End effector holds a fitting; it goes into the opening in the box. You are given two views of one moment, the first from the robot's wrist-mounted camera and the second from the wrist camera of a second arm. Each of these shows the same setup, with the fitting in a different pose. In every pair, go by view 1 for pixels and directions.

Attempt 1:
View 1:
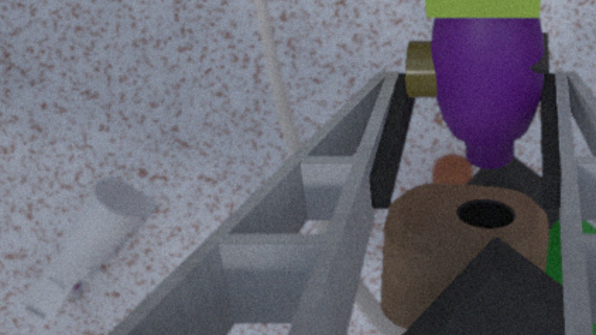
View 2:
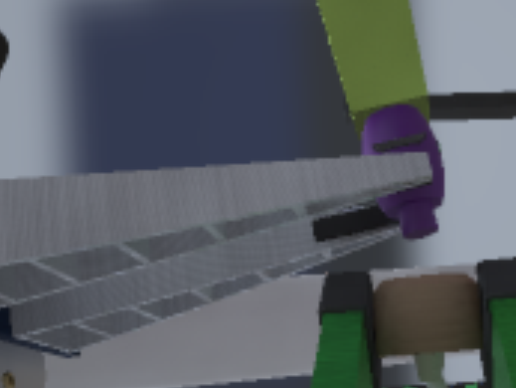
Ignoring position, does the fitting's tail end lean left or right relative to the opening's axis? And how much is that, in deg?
5.5° left
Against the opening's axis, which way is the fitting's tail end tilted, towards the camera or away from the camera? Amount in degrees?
8.8° towards
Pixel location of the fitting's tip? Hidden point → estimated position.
(490, 155)
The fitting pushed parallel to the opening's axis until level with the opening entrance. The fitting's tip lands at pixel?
(485, 211)

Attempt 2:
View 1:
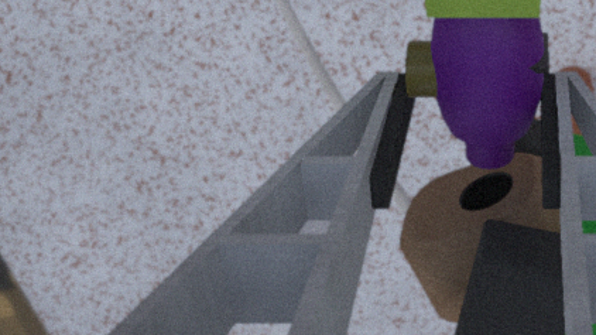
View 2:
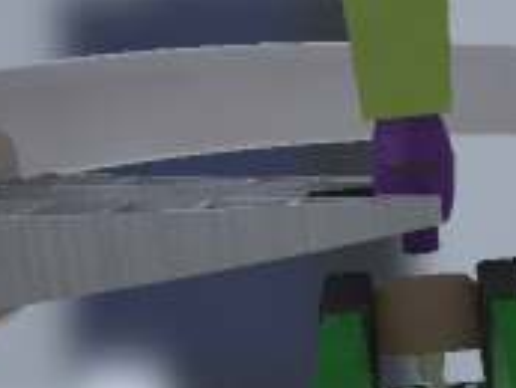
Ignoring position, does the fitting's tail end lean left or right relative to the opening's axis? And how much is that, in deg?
20.1° right
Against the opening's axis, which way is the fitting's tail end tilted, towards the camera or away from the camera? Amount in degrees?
7.1° towards
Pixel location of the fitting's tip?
(490, 155)
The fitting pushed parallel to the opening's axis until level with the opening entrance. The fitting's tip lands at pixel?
(503, 184)

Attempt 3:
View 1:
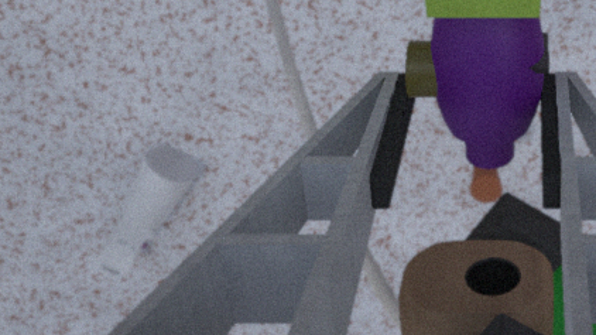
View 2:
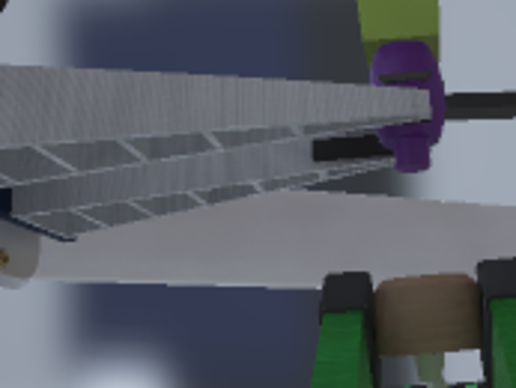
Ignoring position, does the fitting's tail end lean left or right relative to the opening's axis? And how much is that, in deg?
0.0°
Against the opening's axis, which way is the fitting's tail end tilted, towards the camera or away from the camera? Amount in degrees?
0.0°
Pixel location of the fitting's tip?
(490, 155)
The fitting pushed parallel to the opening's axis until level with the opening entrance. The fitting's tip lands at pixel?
(492, 276)
